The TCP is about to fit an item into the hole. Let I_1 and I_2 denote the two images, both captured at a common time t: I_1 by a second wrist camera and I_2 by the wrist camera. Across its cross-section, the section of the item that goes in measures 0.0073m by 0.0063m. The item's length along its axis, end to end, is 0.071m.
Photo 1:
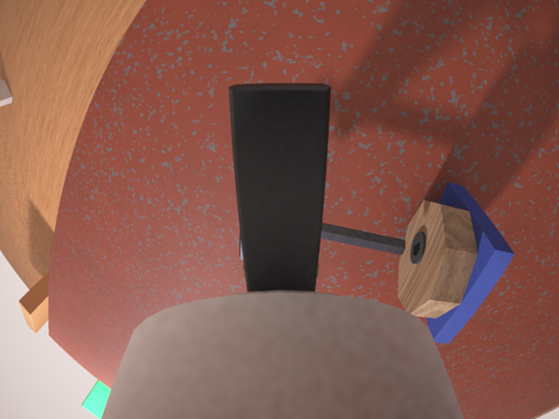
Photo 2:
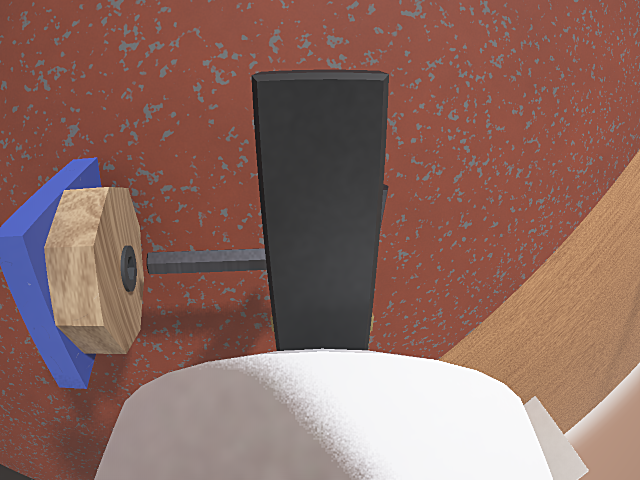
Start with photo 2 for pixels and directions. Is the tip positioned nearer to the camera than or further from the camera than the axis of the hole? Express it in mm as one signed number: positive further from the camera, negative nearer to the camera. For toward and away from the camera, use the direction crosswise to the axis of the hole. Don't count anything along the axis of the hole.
0

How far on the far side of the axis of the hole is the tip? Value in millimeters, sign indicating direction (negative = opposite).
0

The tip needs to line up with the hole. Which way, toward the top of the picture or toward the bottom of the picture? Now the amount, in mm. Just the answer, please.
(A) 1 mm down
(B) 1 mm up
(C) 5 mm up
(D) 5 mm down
A

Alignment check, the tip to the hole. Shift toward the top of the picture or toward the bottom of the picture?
down
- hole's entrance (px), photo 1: [416, 247]
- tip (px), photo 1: [402, 247]
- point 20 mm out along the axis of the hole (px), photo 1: [372, 238]
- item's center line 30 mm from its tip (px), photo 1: [335, 233]
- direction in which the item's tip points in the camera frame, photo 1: [0.97, 0.20, -0.16]
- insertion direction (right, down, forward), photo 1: [0.97, 0.20, -0.16]
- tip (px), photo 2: [148, 263]
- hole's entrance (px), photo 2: [130, 268]
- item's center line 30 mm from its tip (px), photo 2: [246, 259]
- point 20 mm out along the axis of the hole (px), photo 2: [194, 266]
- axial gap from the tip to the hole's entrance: 6 mm
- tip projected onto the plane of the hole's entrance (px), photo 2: [130, 263]
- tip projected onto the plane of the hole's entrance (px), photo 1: [415, 249]
